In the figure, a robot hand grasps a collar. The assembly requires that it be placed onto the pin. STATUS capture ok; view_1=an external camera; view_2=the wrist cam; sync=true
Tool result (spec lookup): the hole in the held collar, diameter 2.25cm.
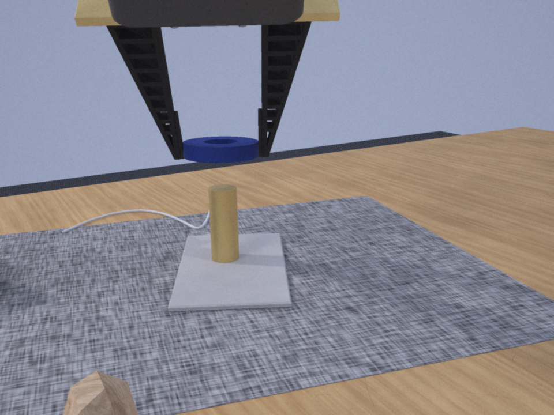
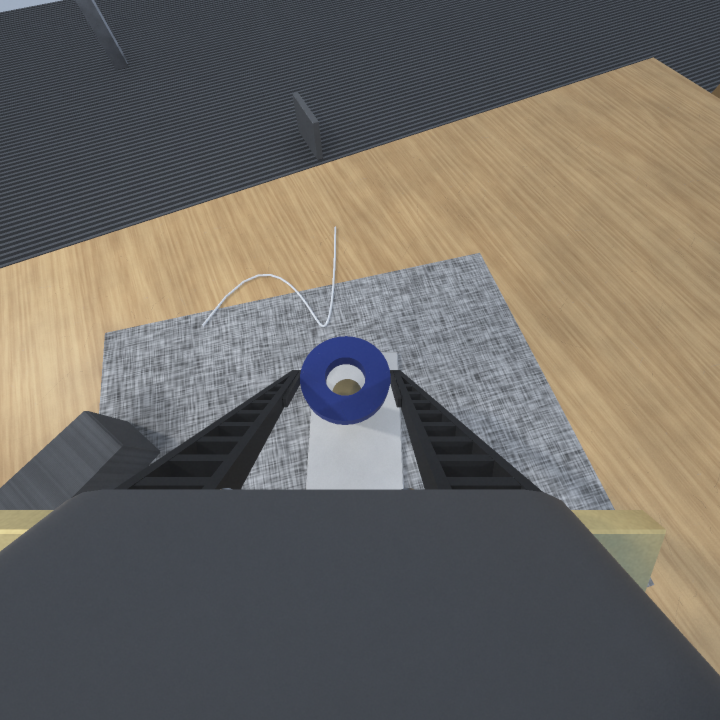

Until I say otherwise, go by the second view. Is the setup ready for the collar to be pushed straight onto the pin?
Yes. It's lined up and straight, so slide it straight on.
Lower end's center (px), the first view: [221, 156]
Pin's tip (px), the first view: [222, 187]
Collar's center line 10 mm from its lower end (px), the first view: [220, 141]
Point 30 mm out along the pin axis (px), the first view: [220, 143]
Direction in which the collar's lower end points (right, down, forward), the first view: [0.00, 0.97, 0.25]
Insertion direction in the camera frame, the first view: [0.02, 0.96, 0.29]
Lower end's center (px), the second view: [345, 382]
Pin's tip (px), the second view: [347, 393]
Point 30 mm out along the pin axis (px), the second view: [344, 377]
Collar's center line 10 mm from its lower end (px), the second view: [345, 375]
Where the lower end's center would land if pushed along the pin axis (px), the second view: [347, 392]
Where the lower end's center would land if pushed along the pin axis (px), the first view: [222, 187]
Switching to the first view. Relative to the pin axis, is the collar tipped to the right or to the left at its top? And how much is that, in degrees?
Right, 1°
